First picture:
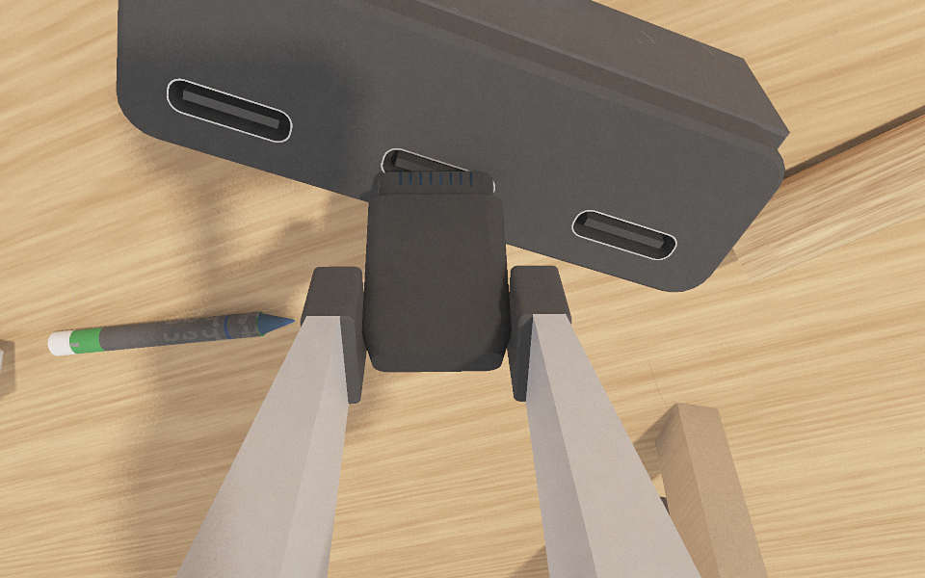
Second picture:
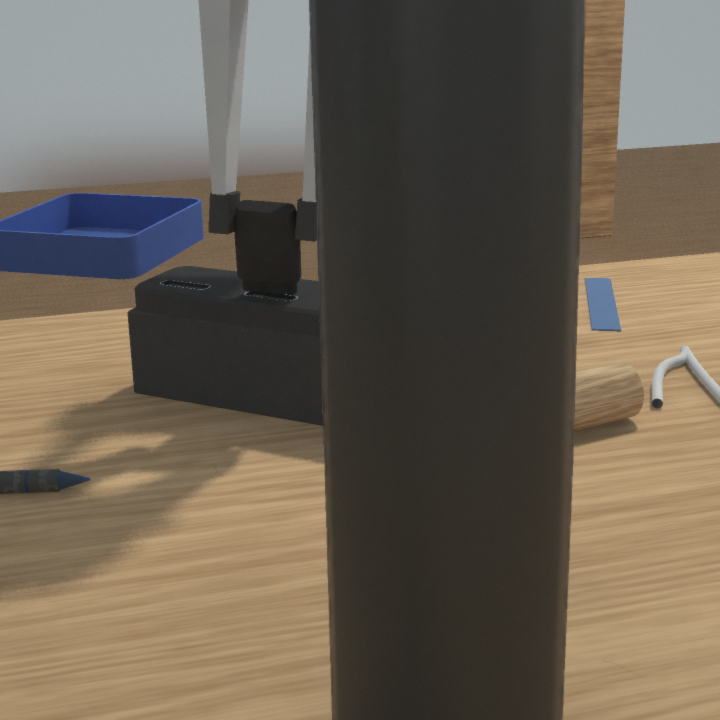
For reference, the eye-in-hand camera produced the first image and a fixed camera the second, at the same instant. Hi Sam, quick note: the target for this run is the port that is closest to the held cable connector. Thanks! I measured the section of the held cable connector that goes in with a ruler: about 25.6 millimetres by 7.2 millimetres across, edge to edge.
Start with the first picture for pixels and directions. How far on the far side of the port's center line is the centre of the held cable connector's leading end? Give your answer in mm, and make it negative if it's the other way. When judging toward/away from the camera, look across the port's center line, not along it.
-1
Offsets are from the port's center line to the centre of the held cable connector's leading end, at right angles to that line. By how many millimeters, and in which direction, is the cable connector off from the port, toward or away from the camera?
1 mm toward the camera
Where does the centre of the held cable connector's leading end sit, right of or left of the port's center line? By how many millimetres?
Left, 1 mm
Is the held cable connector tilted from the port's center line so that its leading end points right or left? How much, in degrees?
Left, 5 degrees
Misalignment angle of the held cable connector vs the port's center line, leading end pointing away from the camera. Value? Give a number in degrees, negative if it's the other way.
-18
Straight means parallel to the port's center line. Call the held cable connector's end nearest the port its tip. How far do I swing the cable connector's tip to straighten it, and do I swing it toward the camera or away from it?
18°, away from the camera
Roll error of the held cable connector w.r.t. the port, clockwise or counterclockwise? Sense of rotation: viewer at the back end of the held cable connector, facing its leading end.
Counterclockwise
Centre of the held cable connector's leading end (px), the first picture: [435, 181]
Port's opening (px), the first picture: [438, 177]
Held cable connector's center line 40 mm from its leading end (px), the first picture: [437, 342]
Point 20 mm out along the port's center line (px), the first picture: [432, 229]
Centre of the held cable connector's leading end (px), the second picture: [270, 289]
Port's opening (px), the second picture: [270, 295]
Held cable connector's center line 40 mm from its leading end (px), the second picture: [266, 215]
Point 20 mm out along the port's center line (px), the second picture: [269, 253]
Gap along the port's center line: 3 mm
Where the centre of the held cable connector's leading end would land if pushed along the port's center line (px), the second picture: [270, 295]
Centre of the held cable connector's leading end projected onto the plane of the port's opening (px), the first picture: [436, 174]
